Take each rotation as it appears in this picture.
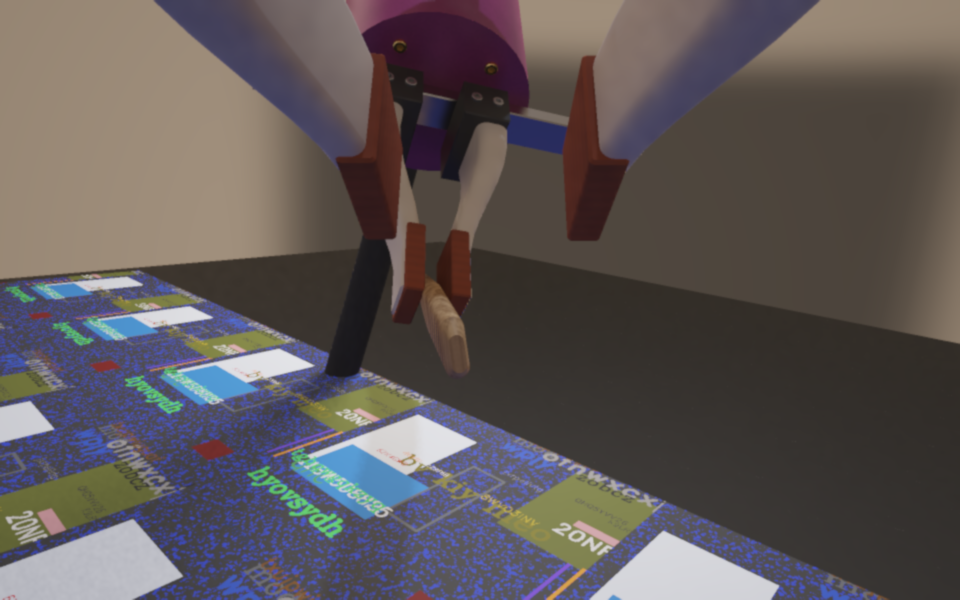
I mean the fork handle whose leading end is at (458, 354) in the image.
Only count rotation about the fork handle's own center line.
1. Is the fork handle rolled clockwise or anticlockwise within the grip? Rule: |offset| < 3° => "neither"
anticlockwise
